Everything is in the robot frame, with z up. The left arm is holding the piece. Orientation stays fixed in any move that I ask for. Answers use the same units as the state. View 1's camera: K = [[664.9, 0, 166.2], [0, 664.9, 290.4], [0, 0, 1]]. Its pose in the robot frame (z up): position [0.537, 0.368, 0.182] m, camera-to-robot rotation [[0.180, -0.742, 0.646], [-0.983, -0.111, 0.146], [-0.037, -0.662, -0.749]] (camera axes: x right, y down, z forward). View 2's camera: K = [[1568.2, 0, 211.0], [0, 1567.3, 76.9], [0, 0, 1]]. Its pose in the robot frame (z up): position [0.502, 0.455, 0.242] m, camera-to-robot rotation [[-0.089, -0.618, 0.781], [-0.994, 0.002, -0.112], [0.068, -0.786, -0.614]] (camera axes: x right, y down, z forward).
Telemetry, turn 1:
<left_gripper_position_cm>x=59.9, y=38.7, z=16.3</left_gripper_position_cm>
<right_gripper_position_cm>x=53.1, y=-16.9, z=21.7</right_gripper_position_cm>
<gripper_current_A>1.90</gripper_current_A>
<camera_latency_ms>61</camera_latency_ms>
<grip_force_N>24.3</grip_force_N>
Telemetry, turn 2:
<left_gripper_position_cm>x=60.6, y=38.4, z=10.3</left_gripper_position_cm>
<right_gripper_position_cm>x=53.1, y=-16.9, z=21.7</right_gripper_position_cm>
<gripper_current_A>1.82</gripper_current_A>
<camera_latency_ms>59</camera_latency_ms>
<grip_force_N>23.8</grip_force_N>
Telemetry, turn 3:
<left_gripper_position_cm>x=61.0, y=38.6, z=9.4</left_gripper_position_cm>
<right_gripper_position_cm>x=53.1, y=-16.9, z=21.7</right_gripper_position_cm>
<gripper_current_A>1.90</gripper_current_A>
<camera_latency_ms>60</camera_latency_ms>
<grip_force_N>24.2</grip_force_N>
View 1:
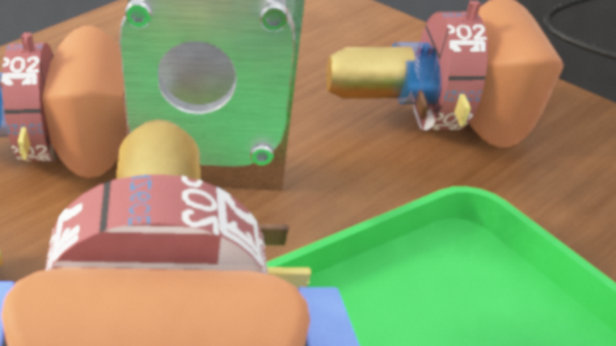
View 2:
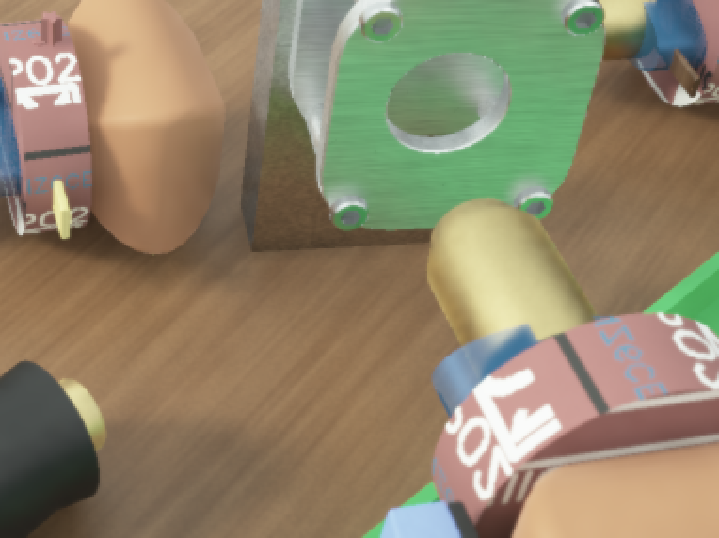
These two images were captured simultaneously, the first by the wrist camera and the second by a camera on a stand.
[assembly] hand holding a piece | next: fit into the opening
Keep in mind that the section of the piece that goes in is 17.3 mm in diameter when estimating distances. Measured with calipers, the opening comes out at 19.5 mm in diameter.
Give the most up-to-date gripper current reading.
1.90 A

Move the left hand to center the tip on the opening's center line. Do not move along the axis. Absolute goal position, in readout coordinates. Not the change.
x=61.0, y=38.1, z=9.2

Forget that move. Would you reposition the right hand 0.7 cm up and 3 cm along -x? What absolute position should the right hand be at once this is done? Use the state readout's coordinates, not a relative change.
x=50.1, y=-16.9, z=22.4
